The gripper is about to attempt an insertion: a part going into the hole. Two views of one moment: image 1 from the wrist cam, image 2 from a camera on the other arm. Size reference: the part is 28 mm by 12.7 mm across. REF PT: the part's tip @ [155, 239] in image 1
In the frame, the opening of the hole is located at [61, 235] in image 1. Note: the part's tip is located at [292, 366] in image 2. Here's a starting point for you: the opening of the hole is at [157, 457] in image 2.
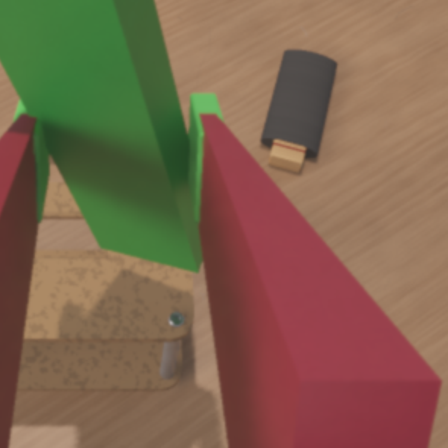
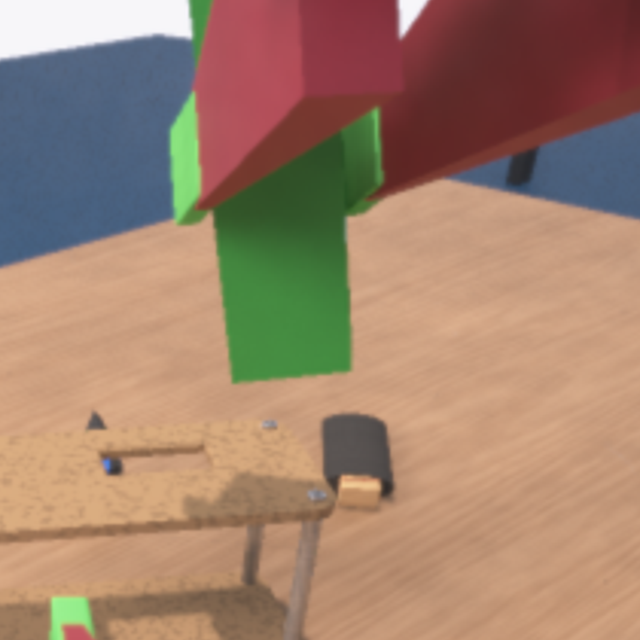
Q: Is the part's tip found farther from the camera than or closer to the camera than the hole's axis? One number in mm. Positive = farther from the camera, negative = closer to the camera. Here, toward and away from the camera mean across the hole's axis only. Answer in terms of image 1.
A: -17

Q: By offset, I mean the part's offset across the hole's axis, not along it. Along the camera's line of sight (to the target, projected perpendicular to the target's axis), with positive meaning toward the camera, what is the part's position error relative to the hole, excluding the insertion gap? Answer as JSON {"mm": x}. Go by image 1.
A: {"mm": 17}

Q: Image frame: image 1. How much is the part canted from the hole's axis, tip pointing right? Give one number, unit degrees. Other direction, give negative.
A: 12

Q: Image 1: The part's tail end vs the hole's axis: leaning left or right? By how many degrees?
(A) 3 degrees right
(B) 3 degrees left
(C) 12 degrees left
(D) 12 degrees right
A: C

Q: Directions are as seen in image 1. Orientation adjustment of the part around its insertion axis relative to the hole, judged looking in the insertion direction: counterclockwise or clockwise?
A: counterclockwise

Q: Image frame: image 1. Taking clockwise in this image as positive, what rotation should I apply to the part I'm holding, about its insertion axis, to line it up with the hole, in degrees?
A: -20°

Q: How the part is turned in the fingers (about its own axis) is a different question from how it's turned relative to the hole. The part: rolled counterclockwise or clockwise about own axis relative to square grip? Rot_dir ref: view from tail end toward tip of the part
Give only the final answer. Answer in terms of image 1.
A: clockwise
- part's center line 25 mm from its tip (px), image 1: [138, 196]
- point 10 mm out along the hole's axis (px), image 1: [59, 220]
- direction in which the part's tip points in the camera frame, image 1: [0.20, 0.56, 0.80]
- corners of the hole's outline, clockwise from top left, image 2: [99, 449], [204, 442], [217, 466], [108, 473]
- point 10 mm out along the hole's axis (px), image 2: [159, 424]
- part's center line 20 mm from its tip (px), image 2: [286, 288]
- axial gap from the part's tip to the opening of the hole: 31 mm
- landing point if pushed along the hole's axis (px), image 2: [276, 478]
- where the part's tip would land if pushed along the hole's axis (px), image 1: [151, 284]

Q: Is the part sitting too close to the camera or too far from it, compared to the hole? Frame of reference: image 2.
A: Too close
